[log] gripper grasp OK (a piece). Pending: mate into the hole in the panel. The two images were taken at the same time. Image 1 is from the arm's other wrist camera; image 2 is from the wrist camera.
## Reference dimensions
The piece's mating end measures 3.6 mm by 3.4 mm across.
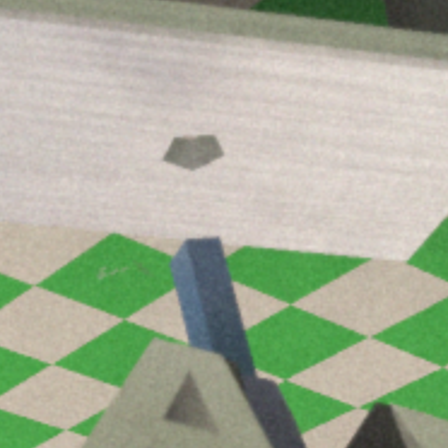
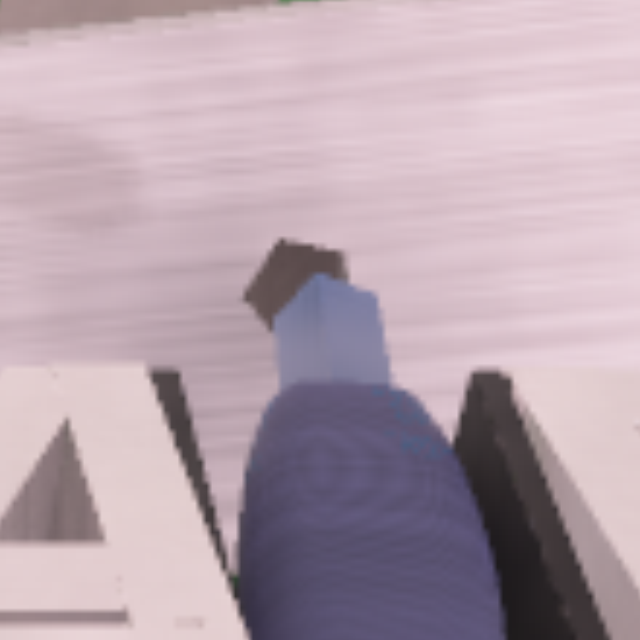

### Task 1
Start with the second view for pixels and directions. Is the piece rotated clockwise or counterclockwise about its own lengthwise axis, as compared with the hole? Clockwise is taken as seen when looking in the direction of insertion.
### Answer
Clockwise
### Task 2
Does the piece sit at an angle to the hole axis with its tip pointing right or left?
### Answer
Right
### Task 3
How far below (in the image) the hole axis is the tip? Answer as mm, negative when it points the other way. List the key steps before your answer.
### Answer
Tip at (328, 320), hole at (300, 291)
Gap along the axis ≈ 7.7 mm
Pushed straight in, it lands at (305, 289)
Its miss has a component of 2.1 px toward the top of the picture
Scale that way ≈ 26.77 px/mm
Offset = 2.1 / 26.77 = 0.1 mm
=> -0.1
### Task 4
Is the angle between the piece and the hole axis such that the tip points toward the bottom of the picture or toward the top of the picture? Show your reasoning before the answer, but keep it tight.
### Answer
Tip at (328, 320)
20 mm back along its center line: (359, 549)
If it were straight, that would be at (407, 424)
The difference has a component of 128.2 px toward the bottom of the picture
At about 34.04 px/mm, that's 128.2 / 34.04 = 3.8 mm
Its rear end leans asin(3.8 / 20) = 11° that way, so its tip points toward the top of the picture
=> Up
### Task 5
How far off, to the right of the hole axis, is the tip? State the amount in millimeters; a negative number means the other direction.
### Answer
0.2
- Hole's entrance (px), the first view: (193, 151)
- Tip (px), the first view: (198, 253)
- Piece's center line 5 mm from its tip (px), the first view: (214, 314)
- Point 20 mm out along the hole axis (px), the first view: (214, 429)
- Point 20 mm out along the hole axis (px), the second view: (367, 382)
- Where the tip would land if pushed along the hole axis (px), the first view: (190, 152)
